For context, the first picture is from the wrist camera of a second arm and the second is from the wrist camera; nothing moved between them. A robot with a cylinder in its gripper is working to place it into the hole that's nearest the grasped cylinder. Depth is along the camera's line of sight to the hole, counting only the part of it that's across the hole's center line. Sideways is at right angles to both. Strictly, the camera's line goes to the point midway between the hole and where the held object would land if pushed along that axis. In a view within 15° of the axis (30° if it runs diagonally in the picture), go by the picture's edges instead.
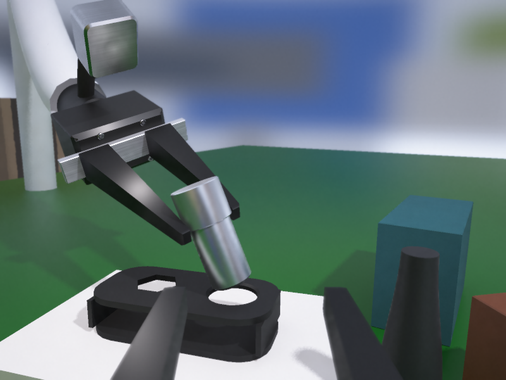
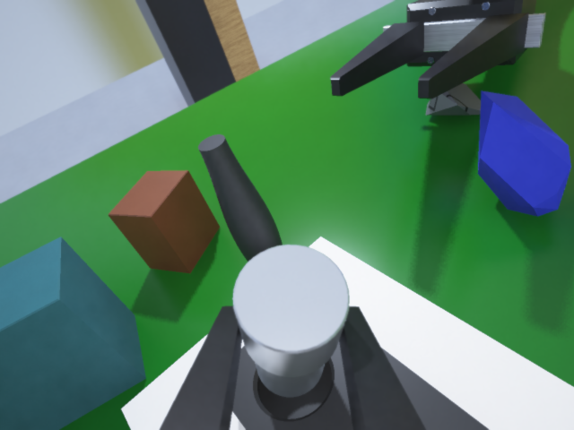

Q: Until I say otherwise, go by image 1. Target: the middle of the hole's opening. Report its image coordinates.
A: [232, 292]
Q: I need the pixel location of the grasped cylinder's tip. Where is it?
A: [232, 281]
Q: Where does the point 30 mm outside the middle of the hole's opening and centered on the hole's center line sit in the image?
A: [232, 245]
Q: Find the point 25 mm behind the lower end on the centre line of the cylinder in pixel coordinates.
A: [217, 243]
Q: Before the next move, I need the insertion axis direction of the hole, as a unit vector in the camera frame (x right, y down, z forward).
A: [-0.01, 0.98, 0.19]
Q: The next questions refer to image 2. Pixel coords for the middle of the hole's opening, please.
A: [292, 376]
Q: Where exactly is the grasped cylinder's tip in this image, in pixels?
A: [289, 362]
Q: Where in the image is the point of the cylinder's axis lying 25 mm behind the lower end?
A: [290, 341]
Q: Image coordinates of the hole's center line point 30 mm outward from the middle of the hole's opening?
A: [268, 336]
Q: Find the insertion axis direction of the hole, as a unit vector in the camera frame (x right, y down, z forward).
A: [0.29, 0.72, 0.63]
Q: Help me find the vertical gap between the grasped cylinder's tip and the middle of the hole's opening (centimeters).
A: 0.8
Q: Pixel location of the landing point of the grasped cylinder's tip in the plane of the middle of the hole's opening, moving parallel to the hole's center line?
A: [295, 372]
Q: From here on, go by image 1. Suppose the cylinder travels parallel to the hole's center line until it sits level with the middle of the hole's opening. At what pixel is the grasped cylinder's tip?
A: [232, 294]
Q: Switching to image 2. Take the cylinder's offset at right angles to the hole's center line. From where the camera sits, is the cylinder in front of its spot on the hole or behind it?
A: behind
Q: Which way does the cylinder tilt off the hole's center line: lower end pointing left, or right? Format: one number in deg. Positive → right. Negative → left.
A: -8
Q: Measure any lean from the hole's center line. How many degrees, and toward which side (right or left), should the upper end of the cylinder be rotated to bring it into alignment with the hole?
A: 8° to the left
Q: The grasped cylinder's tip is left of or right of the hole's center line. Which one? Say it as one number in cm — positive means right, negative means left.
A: +0.2
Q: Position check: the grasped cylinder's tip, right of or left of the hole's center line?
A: Right
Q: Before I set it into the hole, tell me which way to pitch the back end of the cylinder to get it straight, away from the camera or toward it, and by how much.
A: Away from the camera by 20°
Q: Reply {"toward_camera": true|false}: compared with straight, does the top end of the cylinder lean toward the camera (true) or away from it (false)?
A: {"toward_camera": true}
